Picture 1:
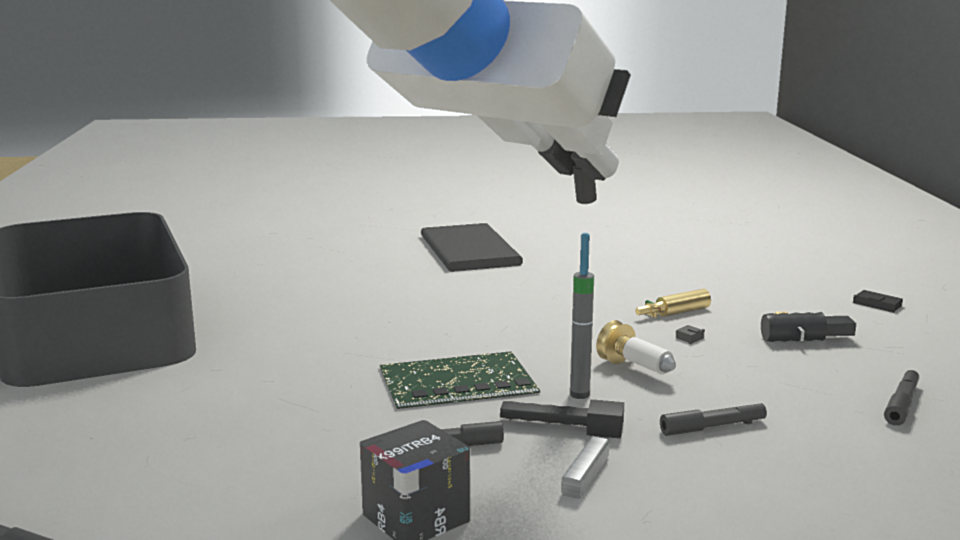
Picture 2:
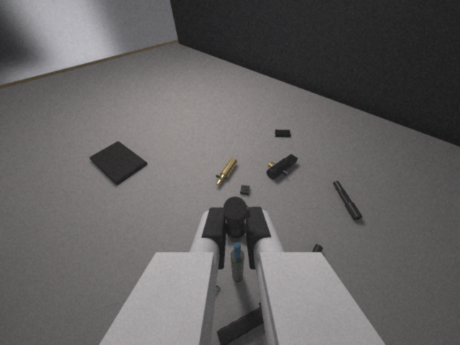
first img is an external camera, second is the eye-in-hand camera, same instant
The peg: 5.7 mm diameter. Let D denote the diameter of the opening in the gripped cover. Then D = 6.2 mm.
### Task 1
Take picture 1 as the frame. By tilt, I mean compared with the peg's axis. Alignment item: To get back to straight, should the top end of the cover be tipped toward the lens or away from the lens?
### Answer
The top end should be tipped 12° away from the lens.

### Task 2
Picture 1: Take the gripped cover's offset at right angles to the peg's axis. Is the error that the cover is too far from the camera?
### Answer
Yes

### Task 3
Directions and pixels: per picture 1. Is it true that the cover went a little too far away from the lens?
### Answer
Yes

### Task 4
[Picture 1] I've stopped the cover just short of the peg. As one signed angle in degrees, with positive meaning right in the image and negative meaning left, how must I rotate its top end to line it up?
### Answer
7°

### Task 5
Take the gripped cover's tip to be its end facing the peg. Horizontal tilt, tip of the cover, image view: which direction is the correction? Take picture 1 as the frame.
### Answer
Left
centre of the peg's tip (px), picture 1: x=585, y=233
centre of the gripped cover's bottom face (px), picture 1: x=586, y=199
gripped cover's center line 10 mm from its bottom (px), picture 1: x=585, y=185
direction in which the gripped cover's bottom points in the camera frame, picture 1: [0.14, 0.86, 0.49]
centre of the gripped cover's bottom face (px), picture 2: x=235, y=233
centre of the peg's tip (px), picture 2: x=237, y=245
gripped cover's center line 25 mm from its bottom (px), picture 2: x=235, y=226
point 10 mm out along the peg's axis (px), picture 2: x=237, y=240
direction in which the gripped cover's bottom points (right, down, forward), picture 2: [0.06, 0.45, 0.89]
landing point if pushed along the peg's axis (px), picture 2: x=236, y=243
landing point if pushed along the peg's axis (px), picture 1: x=585, y=232

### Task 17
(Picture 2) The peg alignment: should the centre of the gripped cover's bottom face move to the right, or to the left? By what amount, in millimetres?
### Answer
right, 0.8 mm

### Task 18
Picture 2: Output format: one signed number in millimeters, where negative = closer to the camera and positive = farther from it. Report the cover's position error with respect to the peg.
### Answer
1.5
